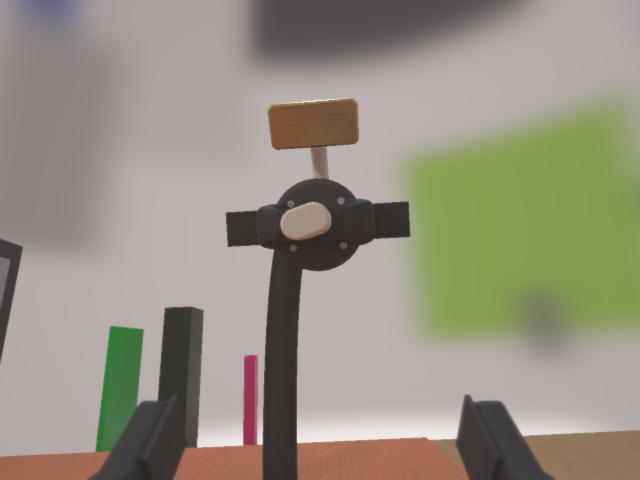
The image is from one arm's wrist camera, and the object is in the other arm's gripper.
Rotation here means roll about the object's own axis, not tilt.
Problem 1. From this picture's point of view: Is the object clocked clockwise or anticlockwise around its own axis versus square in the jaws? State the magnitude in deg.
Anticlockwise, 16.3 degrees
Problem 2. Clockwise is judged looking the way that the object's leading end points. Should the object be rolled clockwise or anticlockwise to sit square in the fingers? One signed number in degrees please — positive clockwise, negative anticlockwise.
-16.3
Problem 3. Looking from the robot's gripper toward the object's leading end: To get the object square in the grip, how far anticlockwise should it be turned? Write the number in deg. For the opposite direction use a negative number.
16.3
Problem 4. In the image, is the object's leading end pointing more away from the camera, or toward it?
Toward
